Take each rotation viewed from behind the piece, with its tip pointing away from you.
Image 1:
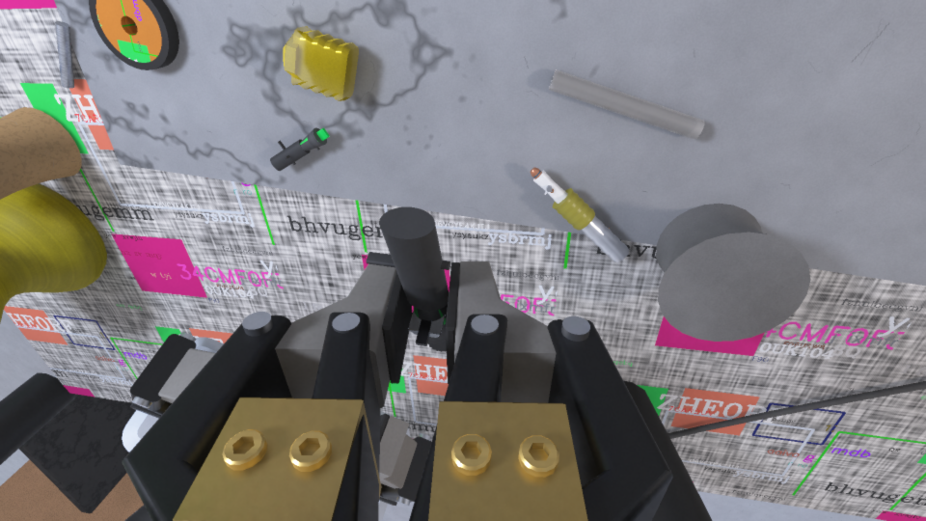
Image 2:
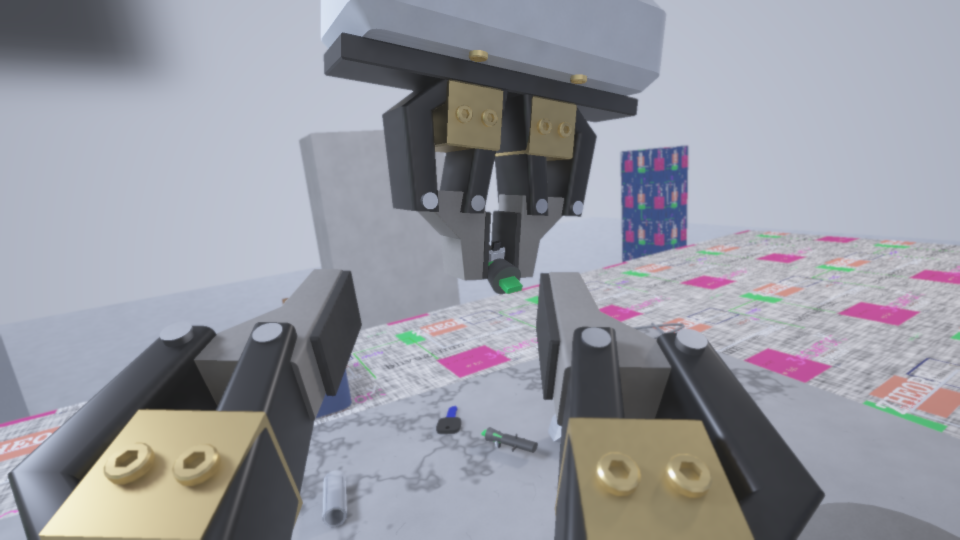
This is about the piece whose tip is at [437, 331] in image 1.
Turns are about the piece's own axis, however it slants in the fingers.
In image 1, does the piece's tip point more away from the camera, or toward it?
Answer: away

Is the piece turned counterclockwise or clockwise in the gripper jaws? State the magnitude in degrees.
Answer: 10° clockwise
